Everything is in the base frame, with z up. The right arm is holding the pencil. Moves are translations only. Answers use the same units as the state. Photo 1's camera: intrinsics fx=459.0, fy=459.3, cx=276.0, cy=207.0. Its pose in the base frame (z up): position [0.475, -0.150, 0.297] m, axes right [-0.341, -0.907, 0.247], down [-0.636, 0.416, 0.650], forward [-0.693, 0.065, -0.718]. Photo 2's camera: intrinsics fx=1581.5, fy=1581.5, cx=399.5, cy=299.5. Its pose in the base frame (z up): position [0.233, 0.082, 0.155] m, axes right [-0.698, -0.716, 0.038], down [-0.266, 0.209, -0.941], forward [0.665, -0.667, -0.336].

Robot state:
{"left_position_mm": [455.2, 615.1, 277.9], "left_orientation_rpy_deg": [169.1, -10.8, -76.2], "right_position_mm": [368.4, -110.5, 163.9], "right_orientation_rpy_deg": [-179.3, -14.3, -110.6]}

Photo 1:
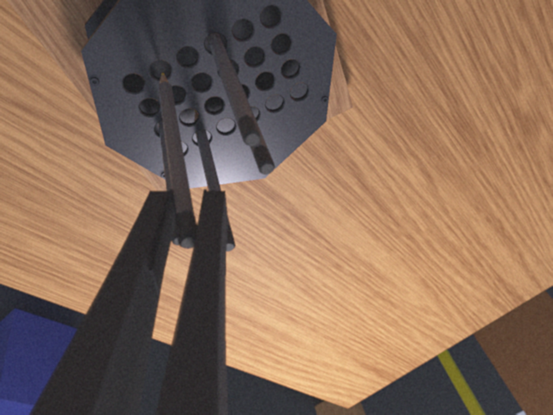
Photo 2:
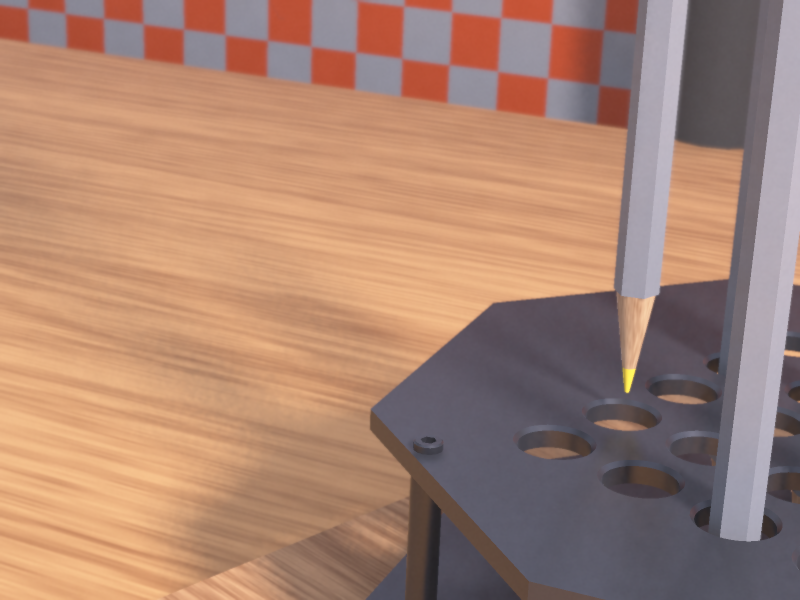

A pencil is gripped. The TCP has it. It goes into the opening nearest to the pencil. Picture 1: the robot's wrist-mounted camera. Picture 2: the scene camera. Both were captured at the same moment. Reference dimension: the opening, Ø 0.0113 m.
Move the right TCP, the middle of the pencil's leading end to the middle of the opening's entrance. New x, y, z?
[368.4, -109.7, 160.2]
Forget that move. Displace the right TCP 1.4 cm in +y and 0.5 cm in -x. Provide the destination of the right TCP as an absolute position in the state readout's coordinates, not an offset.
[363.4, -96.5, 163.9]
